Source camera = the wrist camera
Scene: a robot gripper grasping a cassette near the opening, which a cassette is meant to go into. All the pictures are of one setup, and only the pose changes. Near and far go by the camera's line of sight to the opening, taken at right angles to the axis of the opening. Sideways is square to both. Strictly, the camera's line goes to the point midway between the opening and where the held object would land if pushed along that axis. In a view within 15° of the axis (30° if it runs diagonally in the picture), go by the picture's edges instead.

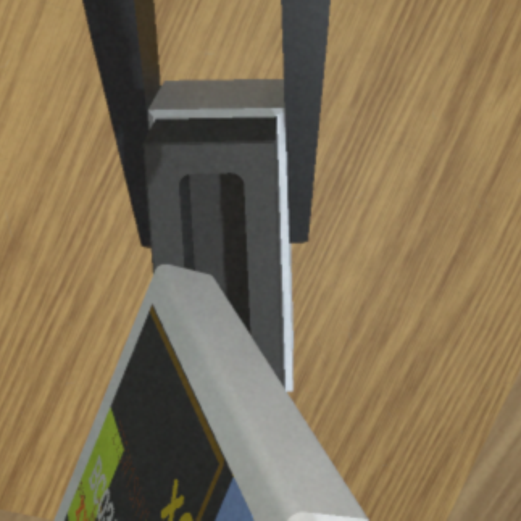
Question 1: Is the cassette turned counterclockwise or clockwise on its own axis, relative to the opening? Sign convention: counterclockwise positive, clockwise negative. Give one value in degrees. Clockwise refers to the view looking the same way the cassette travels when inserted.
-25.1
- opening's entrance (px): (217, 296)
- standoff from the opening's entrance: 31.2 mm

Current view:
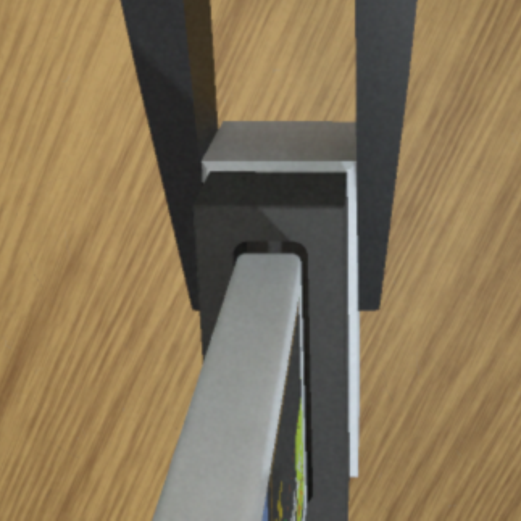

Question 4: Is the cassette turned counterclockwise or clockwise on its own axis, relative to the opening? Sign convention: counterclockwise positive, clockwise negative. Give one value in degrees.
0.0
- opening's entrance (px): (274, 379)
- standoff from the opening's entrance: 2.0 mm

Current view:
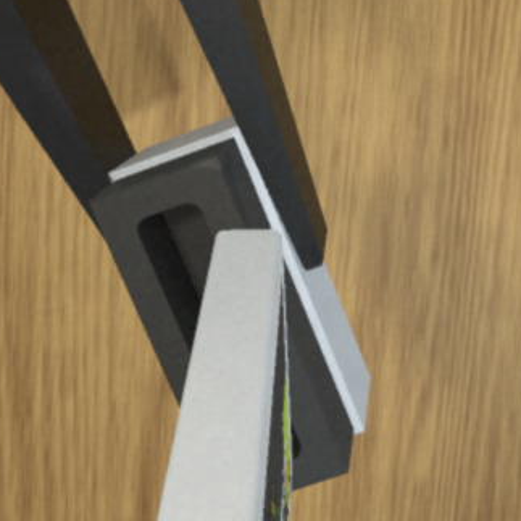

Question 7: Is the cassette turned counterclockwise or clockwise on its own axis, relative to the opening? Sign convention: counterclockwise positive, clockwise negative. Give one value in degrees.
-20.9
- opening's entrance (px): (221, 341)
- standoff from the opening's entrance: 11.2 mm

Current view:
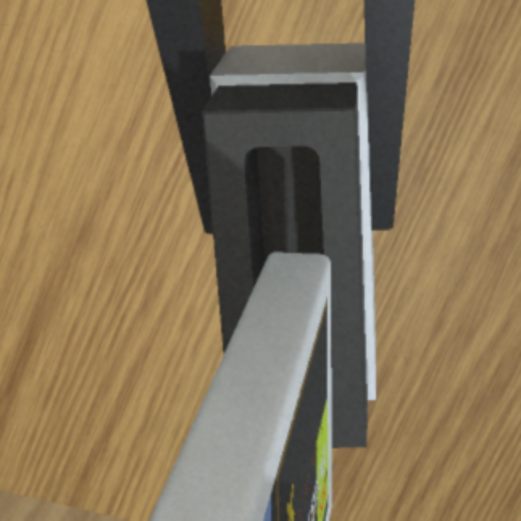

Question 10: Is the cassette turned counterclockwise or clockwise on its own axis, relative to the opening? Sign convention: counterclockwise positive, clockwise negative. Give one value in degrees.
-2.1
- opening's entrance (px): (289, 291)
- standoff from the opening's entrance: 5.5 mm

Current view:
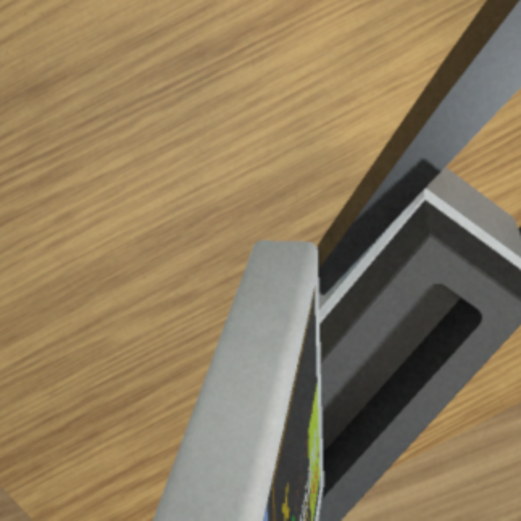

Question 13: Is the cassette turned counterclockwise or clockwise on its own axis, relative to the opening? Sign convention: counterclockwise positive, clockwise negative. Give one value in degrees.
37.6
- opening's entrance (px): (373, 396)
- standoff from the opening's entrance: 12.1 mm

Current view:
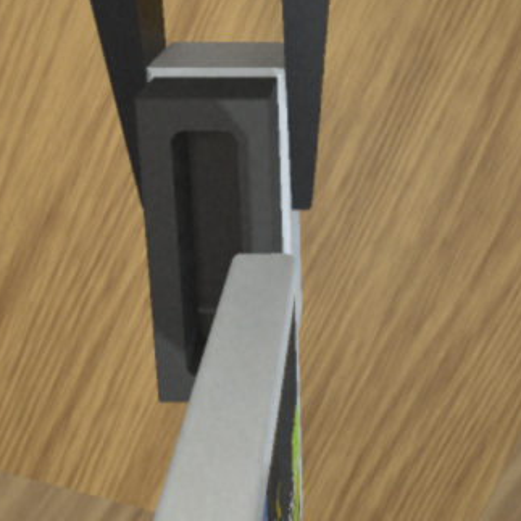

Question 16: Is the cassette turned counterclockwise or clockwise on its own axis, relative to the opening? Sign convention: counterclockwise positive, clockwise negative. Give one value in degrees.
0.0
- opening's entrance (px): (210, 259)
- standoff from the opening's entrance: 26.2 mm

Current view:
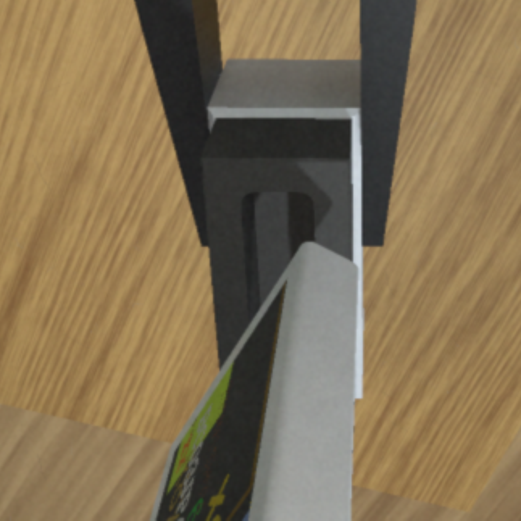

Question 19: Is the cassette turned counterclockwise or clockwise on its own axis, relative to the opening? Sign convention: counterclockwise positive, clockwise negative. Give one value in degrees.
-30.6
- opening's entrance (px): (283, 319)
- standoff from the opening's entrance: 11.5 mm

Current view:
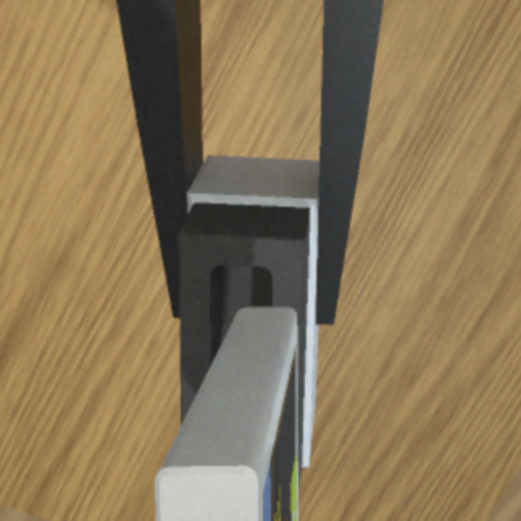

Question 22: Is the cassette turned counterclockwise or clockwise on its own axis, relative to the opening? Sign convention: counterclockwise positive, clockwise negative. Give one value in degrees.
2.9
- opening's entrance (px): (240, 381)
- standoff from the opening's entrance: 29.1 mm
